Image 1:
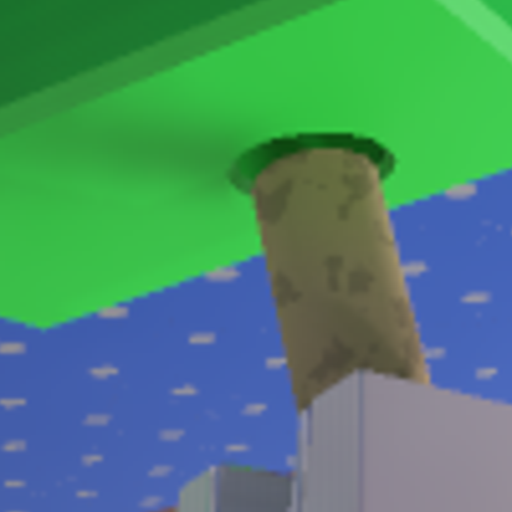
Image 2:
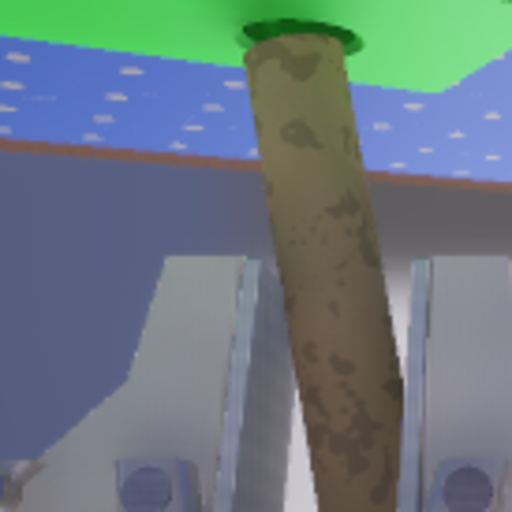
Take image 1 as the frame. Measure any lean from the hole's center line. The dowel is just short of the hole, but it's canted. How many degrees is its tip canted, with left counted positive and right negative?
+5°
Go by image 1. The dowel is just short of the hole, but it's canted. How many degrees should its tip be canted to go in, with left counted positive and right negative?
-5°
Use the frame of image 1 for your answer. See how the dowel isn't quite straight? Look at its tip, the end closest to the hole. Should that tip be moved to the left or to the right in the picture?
Right
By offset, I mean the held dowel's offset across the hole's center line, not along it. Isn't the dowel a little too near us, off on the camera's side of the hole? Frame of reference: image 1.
No
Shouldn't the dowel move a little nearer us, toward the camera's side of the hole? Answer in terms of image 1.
Yes
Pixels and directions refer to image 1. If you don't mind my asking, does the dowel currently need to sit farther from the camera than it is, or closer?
closer
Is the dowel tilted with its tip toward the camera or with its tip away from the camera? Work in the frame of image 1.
It's tilted 9° with its tip away from the camera.
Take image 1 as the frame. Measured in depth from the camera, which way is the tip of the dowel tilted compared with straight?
Away from the camera
